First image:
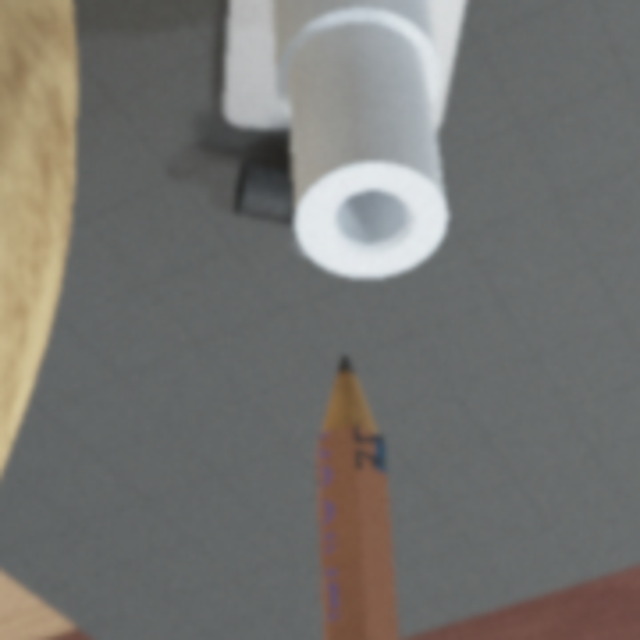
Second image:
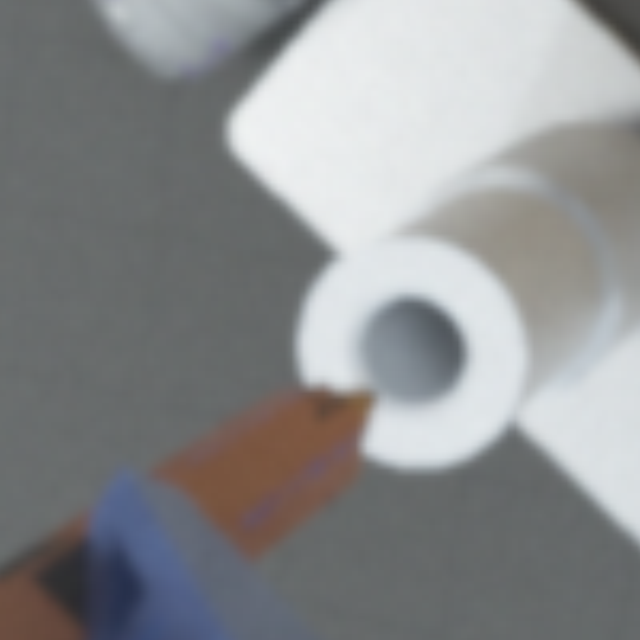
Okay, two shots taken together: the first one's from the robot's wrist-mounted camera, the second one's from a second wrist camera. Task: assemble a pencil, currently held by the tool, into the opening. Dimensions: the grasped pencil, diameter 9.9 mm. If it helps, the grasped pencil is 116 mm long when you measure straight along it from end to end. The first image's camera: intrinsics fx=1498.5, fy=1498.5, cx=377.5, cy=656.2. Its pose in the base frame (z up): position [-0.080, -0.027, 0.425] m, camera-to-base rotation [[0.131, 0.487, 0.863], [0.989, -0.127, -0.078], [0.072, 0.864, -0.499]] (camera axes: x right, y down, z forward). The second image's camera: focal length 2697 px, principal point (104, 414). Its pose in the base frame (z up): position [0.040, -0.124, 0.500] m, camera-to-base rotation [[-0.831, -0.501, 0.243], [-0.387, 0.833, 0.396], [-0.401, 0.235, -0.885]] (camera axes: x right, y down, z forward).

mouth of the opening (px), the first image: (371, 222)
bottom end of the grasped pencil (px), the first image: (344, 357)
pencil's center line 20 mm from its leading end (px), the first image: (351, 473)
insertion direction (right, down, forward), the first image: [-0.07, -0.86, 0.50]
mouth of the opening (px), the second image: (410, 353)
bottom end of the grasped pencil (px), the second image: (373, 394)
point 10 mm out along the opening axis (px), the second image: (378, 376)
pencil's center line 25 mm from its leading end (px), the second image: (276, 463)
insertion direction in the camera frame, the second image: [0.40, -0.23, 0.89]
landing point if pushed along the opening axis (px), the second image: (467, 325)
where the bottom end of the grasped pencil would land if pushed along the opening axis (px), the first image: (333, 209)

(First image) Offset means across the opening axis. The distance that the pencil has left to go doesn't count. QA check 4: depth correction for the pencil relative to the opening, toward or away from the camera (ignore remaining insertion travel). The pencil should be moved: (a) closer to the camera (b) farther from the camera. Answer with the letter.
b

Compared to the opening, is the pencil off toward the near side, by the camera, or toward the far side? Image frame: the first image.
Toward the near side, 3 mm.

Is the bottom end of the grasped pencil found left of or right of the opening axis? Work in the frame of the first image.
left

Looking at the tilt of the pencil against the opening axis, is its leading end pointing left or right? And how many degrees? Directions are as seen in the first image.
1 deg right

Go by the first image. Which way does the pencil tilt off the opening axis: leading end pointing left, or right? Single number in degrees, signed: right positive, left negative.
1

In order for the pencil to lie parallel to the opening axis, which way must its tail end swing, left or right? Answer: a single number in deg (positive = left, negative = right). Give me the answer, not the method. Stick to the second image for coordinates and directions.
0
